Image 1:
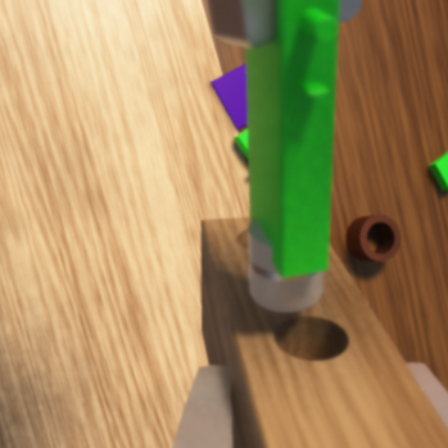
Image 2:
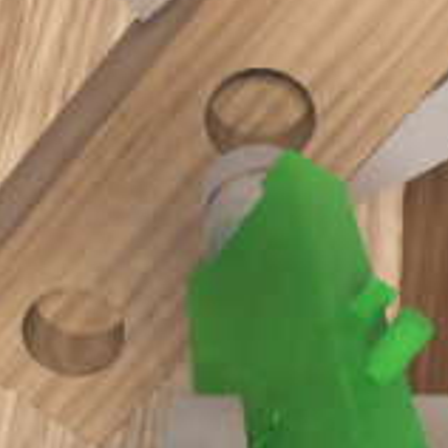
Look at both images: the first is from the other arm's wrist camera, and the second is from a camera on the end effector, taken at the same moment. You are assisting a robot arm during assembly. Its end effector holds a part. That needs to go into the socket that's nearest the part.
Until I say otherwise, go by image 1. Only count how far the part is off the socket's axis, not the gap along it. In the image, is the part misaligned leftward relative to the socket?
Yes
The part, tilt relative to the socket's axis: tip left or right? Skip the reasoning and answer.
right
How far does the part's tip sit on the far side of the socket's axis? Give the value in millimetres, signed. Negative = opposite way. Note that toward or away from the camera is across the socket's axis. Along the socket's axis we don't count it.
+4.1
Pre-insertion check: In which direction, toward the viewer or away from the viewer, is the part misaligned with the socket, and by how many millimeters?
Away from the viewer, 4.1 mm
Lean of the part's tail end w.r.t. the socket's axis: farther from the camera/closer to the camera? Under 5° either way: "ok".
ok
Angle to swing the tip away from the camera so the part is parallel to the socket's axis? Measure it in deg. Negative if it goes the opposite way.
-4
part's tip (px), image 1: (286, 291)
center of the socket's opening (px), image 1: (311, 337)
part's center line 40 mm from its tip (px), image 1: (287, 79)
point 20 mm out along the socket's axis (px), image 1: (319, 240)
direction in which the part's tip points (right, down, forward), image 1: [0.01, 0.88, 0.48]
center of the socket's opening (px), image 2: (260, 119)
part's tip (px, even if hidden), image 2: (256, 193)
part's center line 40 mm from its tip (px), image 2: (292, 384)
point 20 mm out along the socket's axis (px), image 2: (261, 193)
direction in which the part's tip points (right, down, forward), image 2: [-0.03, -0.37, 0.93]
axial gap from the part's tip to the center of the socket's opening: 6.9 mm
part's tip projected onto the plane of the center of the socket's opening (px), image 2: (256, 168)
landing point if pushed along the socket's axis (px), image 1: (284, 322)
